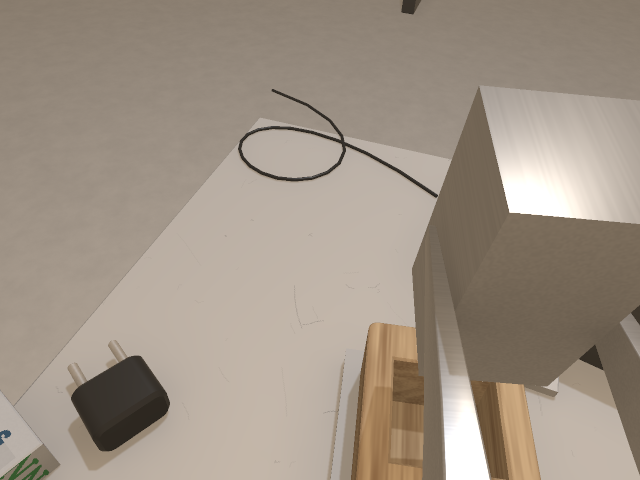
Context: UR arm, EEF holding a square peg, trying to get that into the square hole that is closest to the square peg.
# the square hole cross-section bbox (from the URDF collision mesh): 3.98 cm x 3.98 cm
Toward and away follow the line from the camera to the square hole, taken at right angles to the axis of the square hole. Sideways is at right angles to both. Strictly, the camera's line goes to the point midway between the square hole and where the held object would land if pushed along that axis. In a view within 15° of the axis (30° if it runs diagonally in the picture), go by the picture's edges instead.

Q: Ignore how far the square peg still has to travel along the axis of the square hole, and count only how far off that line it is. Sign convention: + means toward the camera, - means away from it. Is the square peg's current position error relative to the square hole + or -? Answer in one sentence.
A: The error is -.
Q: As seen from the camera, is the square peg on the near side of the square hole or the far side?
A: far
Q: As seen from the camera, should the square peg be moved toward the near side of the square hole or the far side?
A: near
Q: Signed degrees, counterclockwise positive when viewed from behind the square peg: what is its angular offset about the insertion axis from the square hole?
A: +4.6
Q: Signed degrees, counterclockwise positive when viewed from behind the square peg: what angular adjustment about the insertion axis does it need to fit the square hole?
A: -4.6
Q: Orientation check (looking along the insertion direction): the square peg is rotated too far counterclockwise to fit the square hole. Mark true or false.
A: True
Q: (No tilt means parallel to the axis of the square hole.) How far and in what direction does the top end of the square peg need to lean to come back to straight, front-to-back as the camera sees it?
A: 5.8° away from the camera
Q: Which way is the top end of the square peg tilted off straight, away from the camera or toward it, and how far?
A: Toward the camera, 5.8 degrees
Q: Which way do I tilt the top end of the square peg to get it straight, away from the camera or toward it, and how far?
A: Away from the camera, 5.8 degrees
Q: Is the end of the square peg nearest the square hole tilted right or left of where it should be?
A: left
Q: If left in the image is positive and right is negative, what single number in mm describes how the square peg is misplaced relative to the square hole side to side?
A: +3.9 mm
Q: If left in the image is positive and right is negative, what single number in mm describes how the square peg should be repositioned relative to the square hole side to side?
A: -3.9 mm
